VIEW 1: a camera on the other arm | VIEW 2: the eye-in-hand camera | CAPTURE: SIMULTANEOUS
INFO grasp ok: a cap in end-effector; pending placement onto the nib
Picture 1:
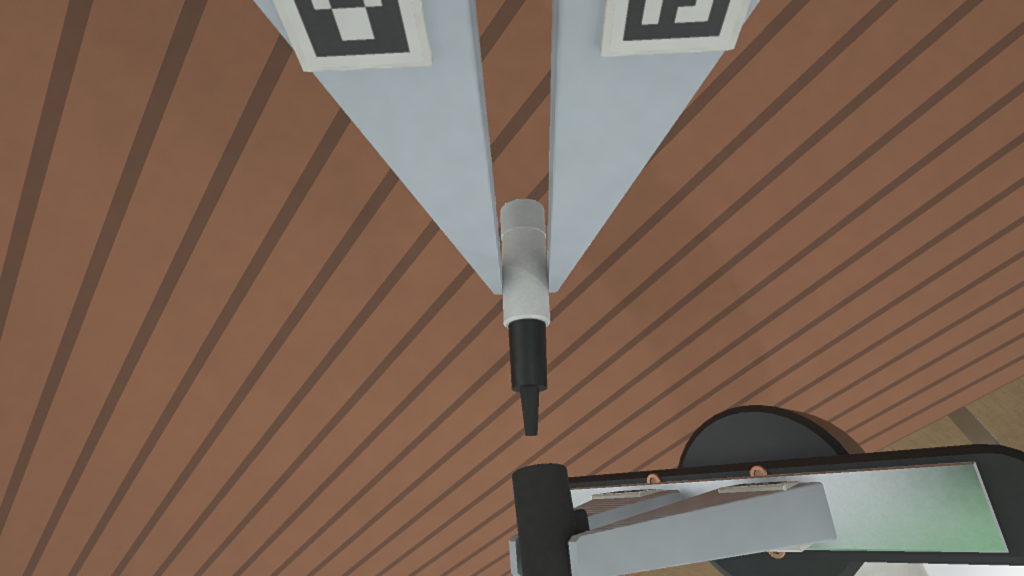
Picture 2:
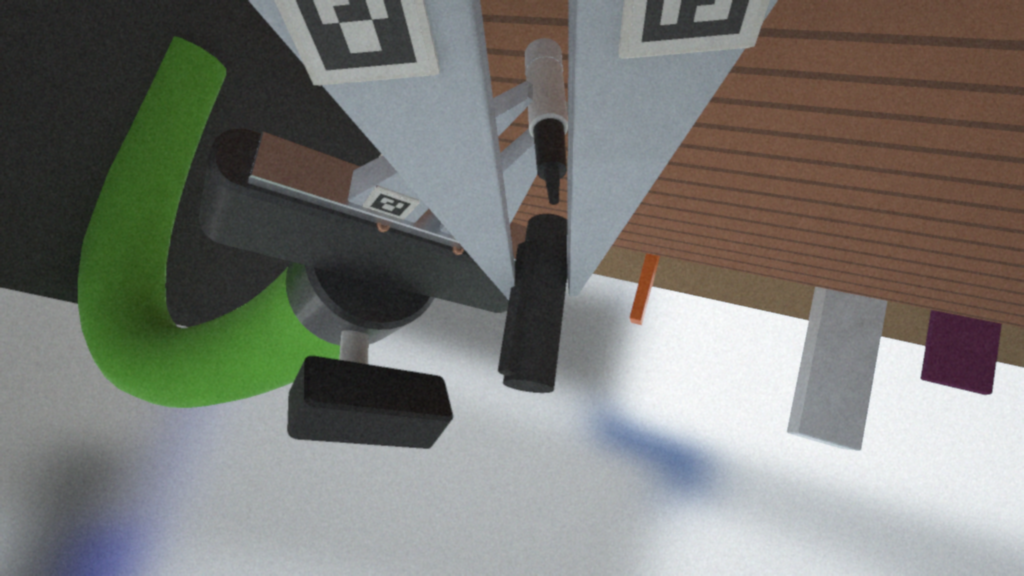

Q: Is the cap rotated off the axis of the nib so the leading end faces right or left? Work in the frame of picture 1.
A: Left
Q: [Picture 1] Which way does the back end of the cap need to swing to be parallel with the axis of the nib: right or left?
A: Left
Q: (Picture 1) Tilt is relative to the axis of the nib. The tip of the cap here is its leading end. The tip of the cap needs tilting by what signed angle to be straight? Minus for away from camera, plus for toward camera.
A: +10°
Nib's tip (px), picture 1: (531, 435)
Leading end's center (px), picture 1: (539, 471)
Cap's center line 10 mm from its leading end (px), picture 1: (546, 522)
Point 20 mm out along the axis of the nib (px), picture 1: (535, 538)
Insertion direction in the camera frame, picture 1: [-0.03, -0.91, 0.41]
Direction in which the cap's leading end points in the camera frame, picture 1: [-0.11, -0.82, 0.56]
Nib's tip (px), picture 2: (554, 201)
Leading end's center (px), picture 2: (550, 225)
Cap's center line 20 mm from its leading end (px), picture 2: (540, 297)
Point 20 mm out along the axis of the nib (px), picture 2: (559, 268)
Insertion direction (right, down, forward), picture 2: [-0.02, -0.88, 0.47]
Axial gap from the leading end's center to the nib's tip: 7.4 mm
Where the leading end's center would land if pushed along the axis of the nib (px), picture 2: (548, 201)
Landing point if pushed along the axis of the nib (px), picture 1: (537, 434)
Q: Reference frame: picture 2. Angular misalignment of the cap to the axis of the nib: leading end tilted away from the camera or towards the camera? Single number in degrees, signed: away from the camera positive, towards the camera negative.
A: -4
